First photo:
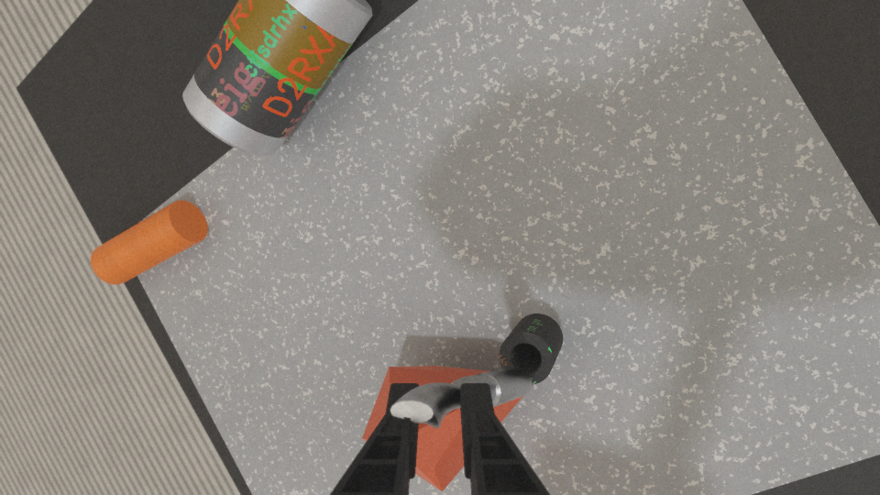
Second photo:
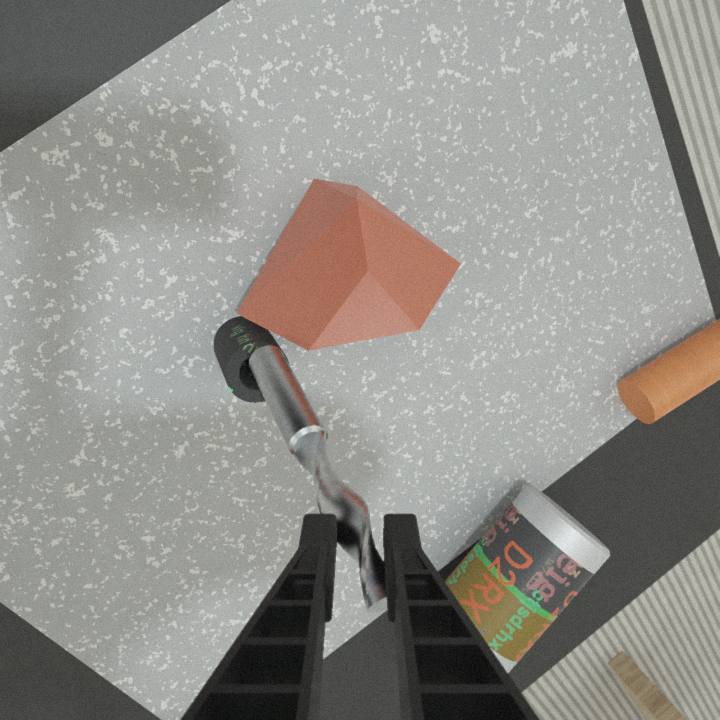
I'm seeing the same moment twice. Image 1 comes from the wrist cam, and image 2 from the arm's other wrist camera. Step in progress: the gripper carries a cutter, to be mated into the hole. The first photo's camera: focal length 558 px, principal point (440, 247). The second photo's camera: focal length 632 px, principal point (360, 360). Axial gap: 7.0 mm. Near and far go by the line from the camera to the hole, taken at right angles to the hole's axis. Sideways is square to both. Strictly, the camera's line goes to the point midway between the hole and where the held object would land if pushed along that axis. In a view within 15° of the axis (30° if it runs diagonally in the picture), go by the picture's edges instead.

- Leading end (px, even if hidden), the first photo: (518, 381)
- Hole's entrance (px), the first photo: (525, 358)
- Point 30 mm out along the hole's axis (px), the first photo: (510, 383)
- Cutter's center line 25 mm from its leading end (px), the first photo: (500, 386)
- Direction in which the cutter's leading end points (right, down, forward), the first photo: [0.40, 0.14, 0.91]
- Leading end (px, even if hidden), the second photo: (265, 358)
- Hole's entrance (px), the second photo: (258, 372)
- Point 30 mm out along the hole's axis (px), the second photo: (275, 405)
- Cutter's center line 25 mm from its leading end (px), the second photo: (287, 401)
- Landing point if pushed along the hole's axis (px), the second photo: (261, 351)
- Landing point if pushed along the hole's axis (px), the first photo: (521, 375)
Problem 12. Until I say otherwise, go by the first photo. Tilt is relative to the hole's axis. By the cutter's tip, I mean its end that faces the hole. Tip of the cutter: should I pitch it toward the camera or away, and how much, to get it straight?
Toward, 12°
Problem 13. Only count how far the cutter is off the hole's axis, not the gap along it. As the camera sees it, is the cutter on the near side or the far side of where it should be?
the far side
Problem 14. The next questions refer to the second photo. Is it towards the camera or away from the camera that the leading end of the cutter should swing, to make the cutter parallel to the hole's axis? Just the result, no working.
Away
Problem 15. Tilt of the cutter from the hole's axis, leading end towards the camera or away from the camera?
Towards
